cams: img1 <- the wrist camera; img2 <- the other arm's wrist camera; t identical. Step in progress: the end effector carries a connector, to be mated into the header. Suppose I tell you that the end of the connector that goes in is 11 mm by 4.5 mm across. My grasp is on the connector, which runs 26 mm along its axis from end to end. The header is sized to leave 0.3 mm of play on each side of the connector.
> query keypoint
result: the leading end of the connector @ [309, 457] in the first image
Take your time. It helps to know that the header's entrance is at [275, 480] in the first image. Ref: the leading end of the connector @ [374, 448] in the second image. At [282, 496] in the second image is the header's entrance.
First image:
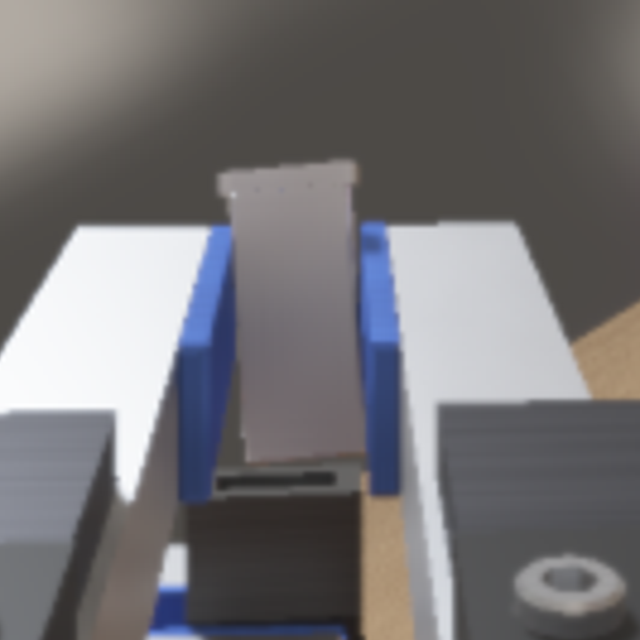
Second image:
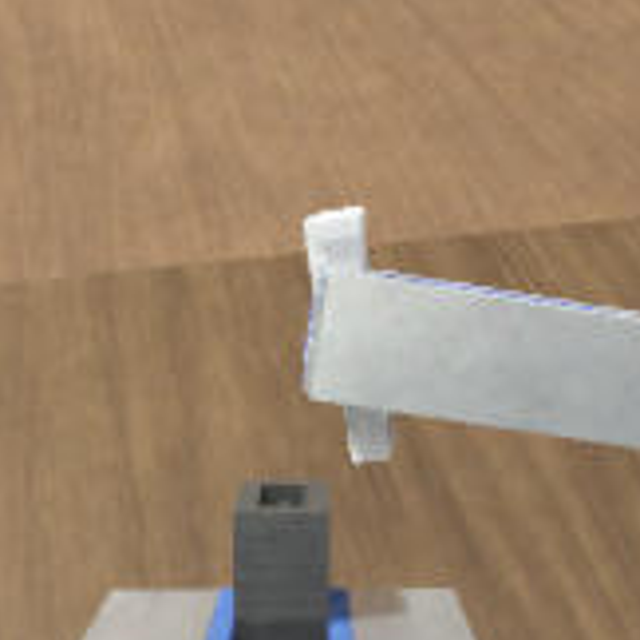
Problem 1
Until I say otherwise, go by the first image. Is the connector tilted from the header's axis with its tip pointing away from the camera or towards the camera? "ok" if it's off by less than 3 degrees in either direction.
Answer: towards
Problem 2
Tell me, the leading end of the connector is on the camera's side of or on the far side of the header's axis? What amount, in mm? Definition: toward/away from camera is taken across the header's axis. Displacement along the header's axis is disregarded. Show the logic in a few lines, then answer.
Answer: The first image: tip at [309, 457], header at [275, 480]
The second image: tip at [374, 448], header at [282, 496]
Let g be the gap along the axis, d the offset away from the first image's camera, and s the offset to the right in the first image
s ≈ 3.1 mm
In the first image it looks 1.9 mm out along the axis: 0.97 g + 0.25 d = 1.9
In the second image it looks 10.3 mm across the axis (right is positive): -1.0 d - 0.01 s = 10.3
Solving: g = 4.6 mm, d = -10.3 mm
So: camera's side, 10.3 mm
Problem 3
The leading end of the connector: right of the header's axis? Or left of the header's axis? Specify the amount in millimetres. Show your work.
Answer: Tip at [309, 457], header at [275, 480]
Gap along the axis ≈ 4.6 mm
Pushed straight in, it lands at [310, 509]
Its miss has a component of 33.7 px right
Scale that way ≈ 10.76 px/mm
Offset = 33.7 / 10.76 = 3.1 mm
So: right, 3.1 mm
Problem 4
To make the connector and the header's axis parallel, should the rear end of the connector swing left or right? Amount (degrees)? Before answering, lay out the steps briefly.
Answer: Tip at [309, 457]
20 mm back along its center line: [293, 235]
If it were straight, that would be at [306, 235]
The difference has a component of 12.5 px left
At about 10.92 px/mm, that's 12.5 / 10.92 = 1.1 mm
Its rear end leans asin(1.1 / 20) = 3° that way, so its tip points right
So: right, 3 degrees
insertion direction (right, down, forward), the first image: [0.02, 1.00, -0.04]
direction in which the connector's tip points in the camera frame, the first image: [0.09, 0.98, -0.20]
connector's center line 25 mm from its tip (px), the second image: [339, 225]
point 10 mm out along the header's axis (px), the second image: [282, 405]
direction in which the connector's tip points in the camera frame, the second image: [0.14, 0.96, 0.23]
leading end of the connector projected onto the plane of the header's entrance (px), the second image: [374, 489]
